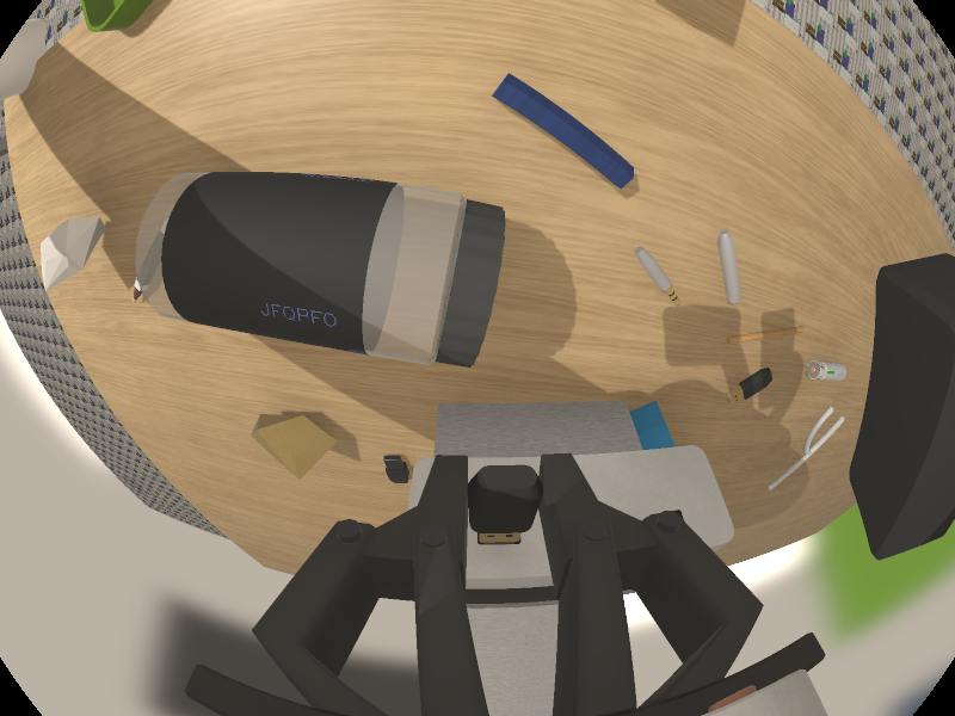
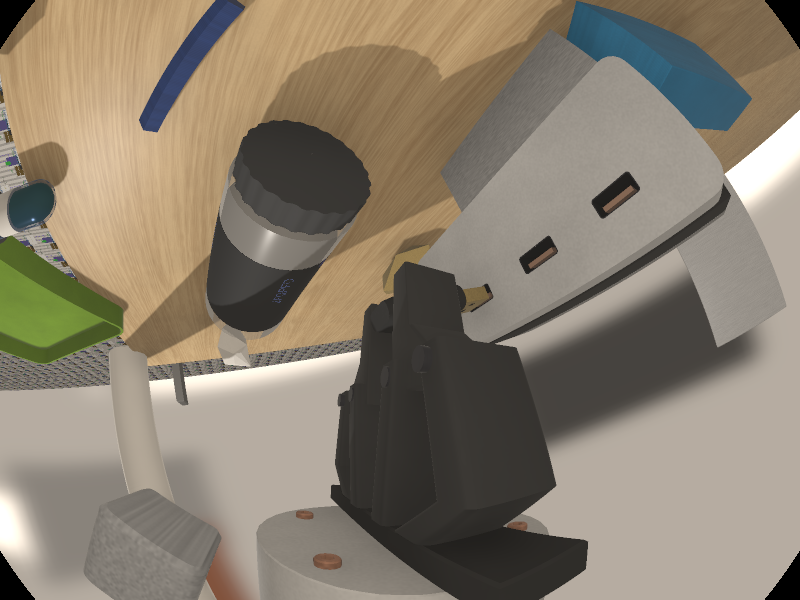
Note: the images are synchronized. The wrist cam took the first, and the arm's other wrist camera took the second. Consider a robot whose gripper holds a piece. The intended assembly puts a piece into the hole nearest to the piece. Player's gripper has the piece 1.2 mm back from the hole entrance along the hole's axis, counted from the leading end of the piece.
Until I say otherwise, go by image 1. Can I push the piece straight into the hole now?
Yes. It's lined up and straight, so slide it straight in.
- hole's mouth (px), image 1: x=499, y=536
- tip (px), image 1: x=499, y=535
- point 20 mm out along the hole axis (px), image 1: x=503, y=510
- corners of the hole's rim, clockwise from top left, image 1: x=478, y=528, x=519, y=528, x=520, y=543, x=478, y=543
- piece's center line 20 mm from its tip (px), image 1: x=502, y=509
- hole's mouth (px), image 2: x=478, y=298
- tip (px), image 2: x=476, y=299
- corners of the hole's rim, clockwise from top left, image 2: x=465, y=299, x=487, y=283, x=493, y=297, x=471, y=312
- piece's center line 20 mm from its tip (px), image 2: x=430, y=308
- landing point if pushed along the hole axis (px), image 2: x=478, y=299
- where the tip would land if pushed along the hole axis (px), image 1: x=498, y=536
